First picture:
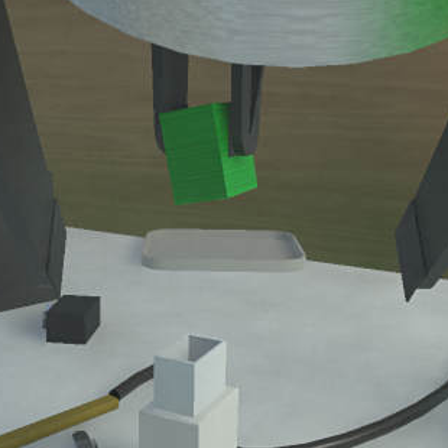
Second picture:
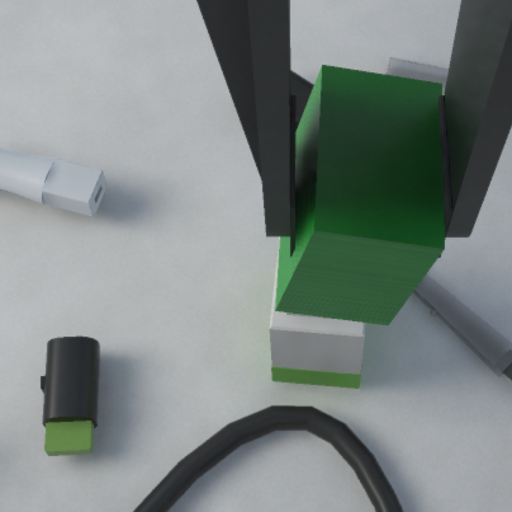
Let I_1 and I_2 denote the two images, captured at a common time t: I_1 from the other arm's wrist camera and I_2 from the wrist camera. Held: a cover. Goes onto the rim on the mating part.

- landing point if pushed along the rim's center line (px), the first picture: (214, 323)
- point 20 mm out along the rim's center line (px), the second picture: (324, 193)

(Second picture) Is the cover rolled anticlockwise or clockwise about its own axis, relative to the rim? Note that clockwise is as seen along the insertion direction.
anticlockwise
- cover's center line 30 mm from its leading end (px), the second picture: (375, 164)
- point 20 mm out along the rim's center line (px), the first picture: (192, 295)
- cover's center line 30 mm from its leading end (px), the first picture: (204, 117)
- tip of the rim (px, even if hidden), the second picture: (323, 234)

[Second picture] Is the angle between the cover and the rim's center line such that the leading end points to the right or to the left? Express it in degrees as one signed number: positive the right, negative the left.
-11.9
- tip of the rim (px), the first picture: (191, 347)

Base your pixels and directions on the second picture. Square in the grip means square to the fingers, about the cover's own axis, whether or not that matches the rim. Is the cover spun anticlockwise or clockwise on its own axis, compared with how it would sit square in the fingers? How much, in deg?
clockwise, 2.9°
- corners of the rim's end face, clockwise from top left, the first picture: (154, 355), (188, 332), (226, 340), (194, 364)

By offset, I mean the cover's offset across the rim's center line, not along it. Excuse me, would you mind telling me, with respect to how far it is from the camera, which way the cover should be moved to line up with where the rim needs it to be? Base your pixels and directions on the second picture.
Farther from the camera

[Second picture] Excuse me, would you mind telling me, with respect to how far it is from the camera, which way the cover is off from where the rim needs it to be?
Too near the camera
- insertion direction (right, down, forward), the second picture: [0.02, 0.51, 0.86]

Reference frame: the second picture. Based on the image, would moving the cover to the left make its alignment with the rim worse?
No

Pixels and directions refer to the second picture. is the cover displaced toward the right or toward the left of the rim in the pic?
toward the right
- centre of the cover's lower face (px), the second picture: (334, 241)
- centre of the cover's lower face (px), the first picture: (217, 196)
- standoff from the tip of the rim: 51.5 mm
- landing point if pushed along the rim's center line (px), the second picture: (329, 343)

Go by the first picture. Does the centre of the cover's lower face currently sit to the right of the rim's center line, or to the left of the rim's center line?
right
